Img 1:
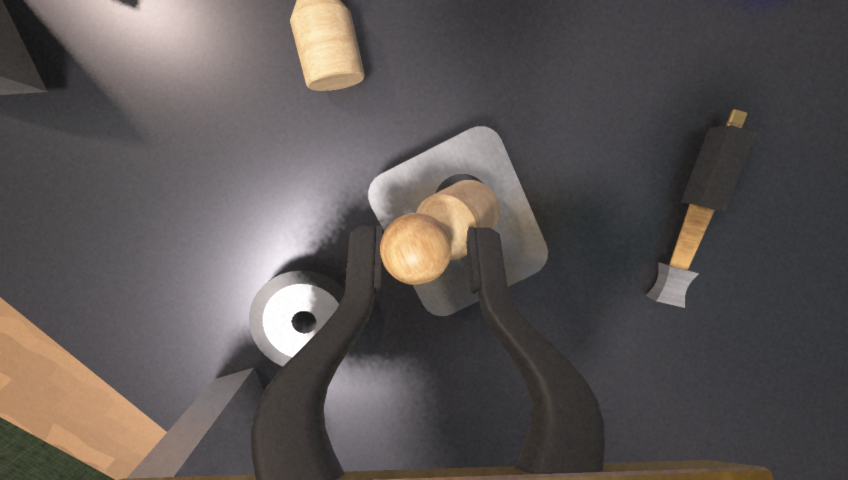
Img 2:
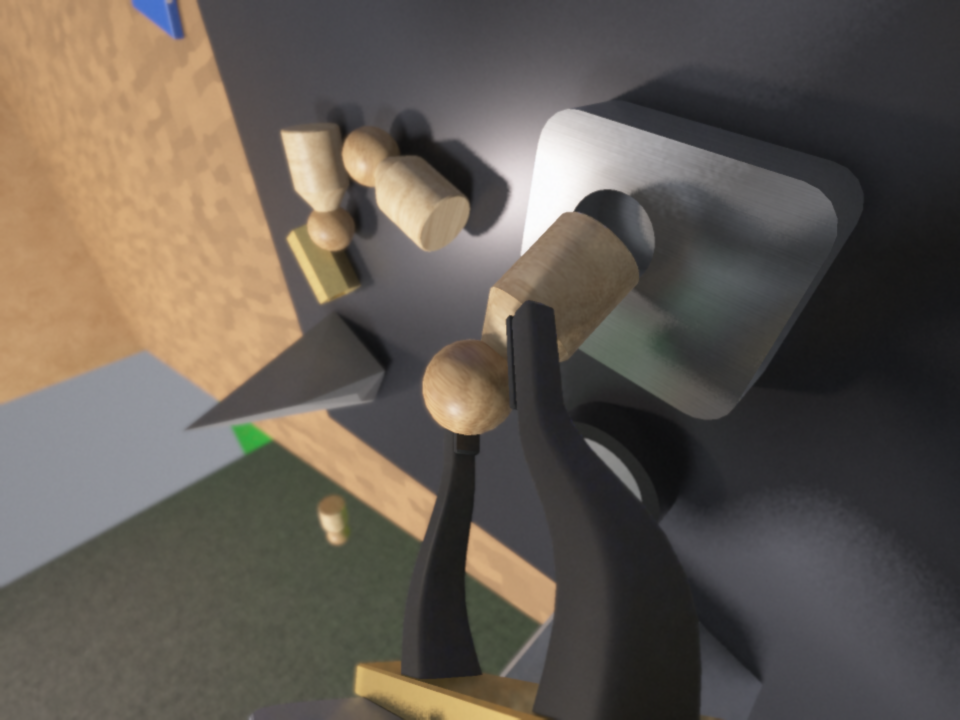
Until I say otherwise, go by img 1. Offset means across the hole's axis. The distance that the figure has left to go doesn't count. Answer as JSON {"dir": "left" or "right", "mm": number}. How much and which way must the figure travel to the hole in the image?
{"dir": "left", "mm": 2}

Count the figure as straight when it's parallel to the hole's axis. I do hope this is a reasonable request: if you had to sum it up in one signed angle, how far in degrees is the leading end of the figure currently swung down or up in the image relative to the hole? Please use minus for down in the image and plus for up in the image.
+10°

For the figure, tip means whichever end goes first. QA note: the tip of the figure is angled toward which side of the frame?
Right

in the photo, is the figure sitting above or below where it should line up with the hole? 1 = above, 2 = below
2

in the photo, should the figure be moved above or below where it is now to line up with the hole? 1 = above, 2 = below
1
